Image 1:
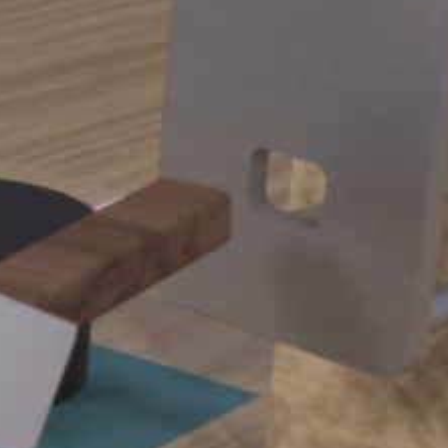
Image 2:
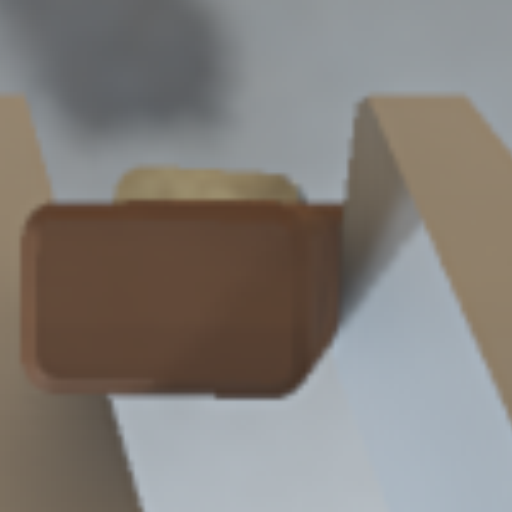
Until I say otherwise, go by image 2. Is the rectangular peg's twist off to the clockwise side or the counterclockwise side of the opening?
counterclockwise

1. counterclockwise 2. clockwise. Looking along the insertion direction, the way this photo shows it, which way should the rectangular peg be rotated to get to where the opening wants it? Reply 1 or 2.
2

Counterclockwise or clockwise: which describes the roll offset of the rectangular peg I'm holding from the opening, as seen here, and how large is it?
Counterclockwise, 3°.

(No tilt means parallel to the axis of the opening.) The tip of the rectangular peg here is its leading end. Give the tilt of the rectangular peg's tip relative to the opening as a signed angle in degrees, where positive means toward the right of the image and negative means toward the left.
+9°

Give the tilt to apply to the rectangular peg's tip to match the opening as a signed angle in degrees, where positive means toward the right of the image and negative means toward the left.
-9°

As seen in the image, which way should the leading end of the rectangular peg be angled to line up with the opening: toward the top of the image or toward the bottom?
top

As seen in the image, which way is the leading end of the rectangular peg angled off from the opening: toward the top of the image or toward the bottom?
bottom

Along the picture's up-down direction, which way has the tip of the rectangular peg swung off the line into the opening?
Downward

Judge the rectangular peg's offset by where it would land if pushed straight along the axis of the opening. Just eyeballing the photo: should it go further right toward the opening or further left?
It should go further left.

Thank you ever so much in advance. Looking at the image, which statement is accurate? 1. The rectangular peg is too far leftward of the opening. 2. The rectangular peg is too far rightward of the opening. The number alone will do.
2

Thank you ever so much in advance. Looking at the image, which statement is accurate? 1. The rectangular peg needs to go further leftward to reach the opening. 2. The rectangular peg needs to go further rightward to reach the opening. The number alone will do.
1
